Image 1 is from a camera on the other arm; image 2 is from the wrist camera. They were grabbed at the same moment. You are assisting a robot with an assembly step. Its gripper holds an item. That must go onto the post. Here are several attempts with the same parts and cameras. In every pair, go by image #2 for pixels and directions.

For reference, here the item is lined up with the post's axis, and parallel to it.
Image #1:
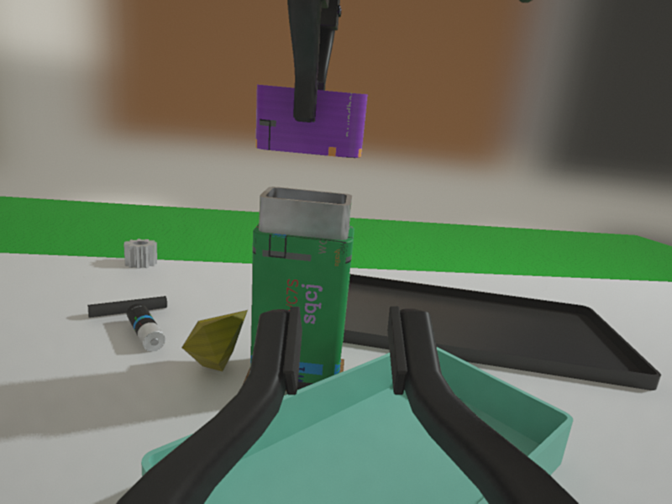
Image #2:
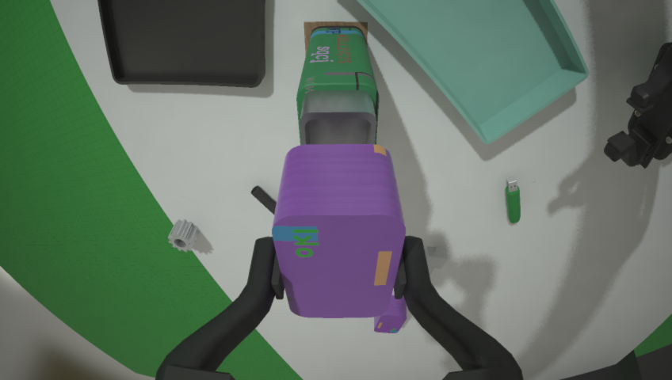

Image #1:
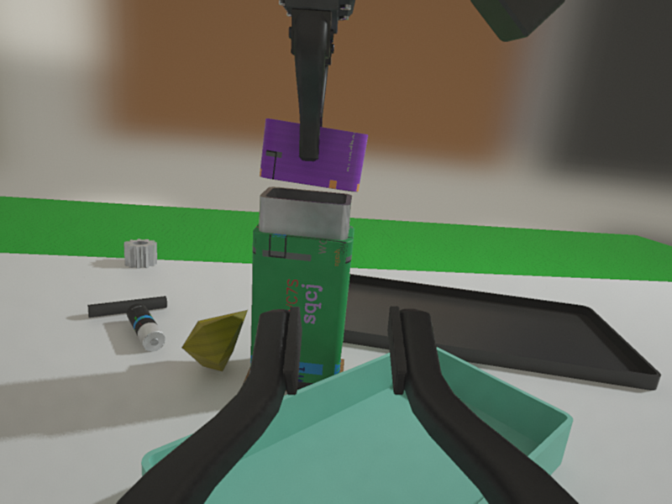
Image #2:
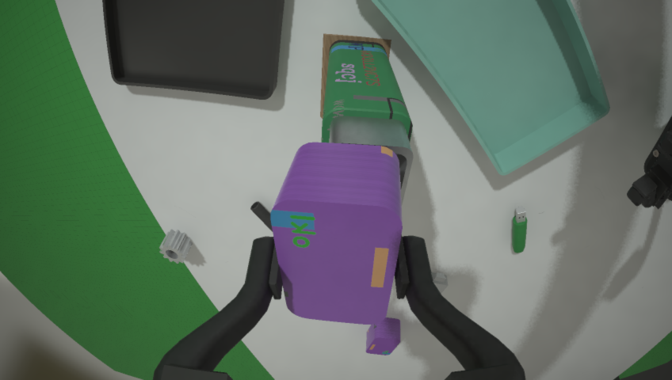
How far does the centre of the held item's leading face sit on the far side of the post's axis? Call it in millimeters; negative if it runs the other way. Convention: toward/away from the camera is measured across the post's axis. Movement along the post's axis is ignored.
-0.9

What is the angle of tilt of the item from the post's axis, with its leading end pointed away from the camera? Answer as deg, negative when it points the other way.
4.4

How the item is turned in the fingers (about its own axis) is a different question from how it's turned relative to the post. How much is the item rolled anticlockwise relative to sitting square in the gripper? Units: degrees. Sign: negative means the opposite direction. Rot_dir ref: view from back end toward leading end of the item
-0.3
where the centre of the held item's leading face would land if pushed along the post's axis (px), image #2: (345, 198)
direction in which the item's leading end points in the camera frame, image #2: [0.13, -0.59, 0.79]

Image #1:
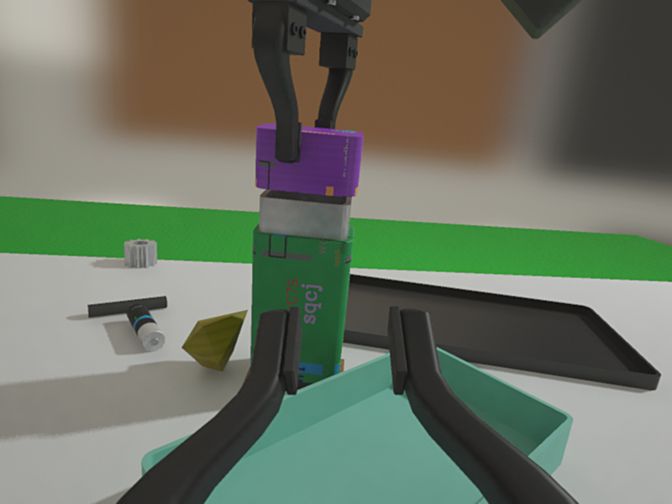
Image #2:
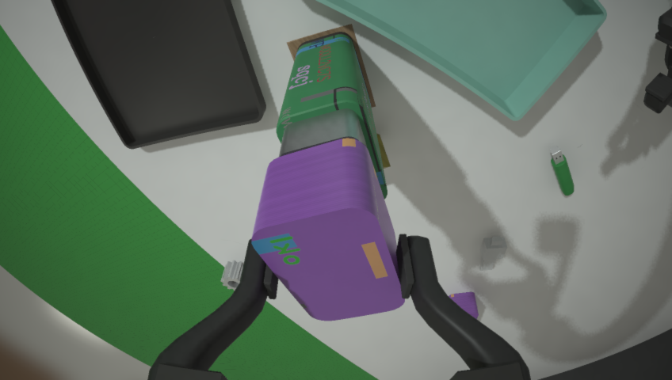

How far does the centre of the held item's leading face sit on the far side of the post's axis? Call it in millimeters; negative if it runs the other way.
0.1

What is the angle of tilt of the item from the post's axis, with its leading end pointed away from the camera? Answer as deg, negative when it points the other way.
0.0

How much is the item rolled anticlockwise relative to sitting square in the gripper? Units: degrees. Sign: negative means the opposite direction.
17.8
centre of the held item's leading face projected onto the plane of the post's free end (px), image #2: (336, 197)
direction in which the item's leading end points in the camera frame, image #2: [0.00, -0.67, 0.74]

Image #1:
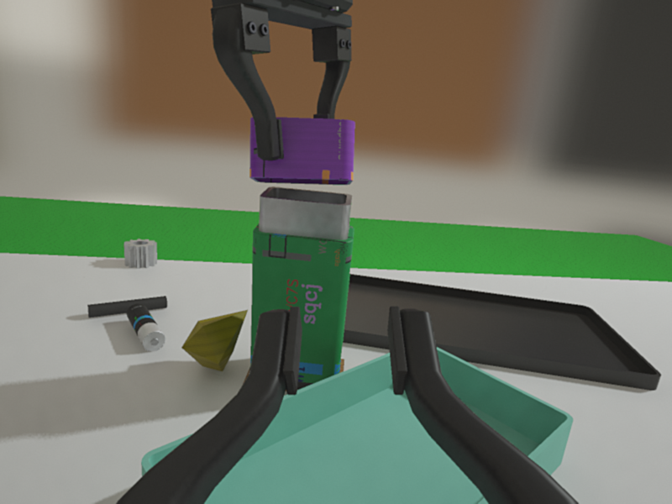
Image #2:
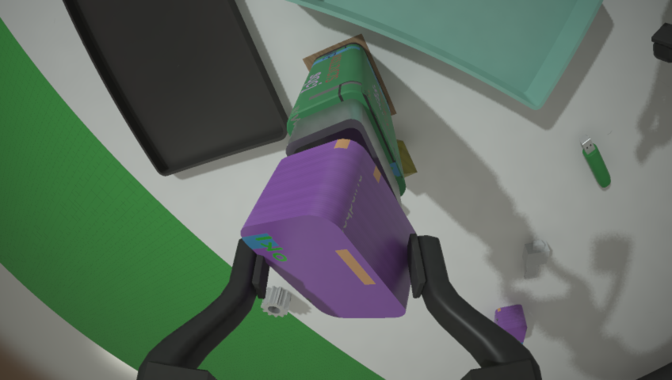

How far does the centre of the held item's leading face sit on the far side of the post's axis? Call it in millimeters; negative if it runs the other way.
3.0

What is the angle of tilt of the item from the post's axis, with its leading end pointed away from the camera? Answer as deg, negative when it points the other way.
-10.8

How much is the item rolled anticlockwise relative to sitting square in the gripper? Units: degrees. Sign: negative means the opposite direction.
31.1
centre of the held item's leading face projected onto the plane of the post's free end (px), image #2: (351, 193)
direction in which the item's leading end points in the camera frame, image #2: [0.28, -0.70, 0.65]
